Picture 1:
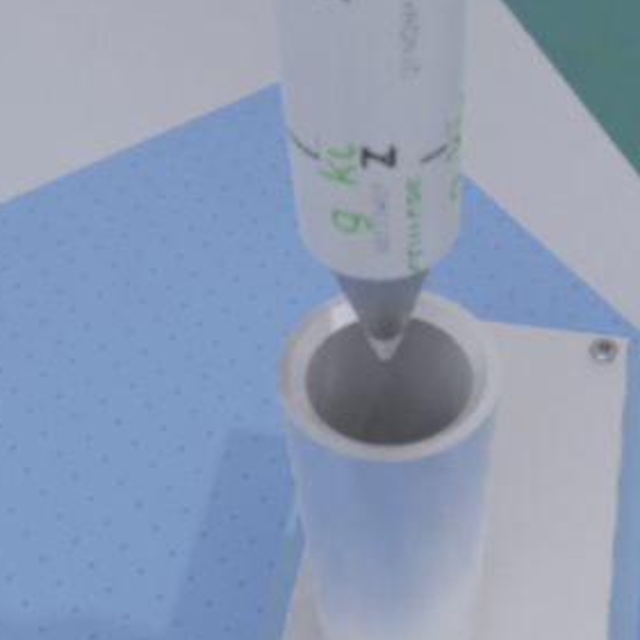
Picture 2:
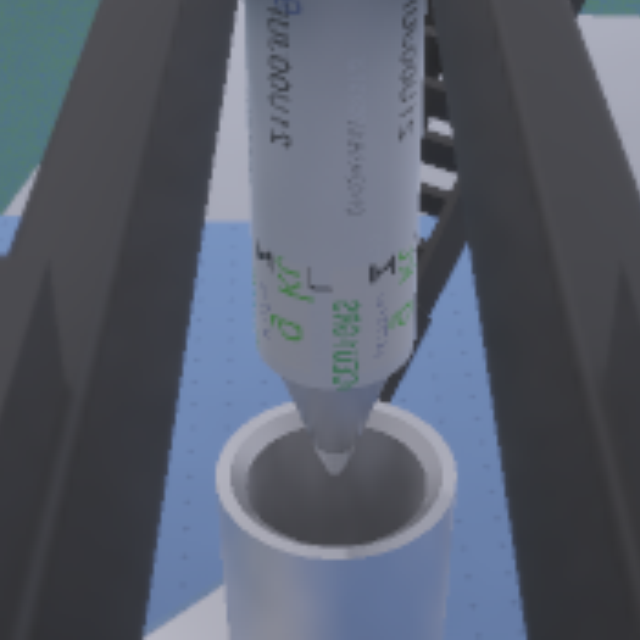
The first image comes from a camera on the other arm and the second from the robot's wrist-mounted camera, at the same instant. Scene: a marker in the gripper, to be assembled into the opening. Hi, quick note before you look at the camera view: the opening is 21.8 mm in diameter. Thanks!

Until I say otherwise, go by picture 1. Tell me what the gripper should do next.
It's lined up and straight, so guide it straight in.
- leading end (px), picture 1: (385, 354)
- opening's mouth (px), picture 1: (389, 369)
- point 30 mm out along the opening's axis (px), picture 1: (381, 183)
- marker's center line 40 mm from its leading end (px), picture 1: (372, 78)
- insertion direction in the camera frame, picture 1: [-0.03, 0.52, 0.85]
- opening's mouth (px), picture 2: (336, 473)
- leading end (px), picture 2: (334, 469)
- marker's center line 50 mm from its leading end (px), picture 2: (334, 135)
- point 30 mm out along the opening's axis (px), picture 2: (336, 292)
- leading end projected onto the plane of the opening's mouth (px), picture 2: (334, 478)
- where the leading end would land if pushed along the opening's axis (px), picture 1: (385, 363)
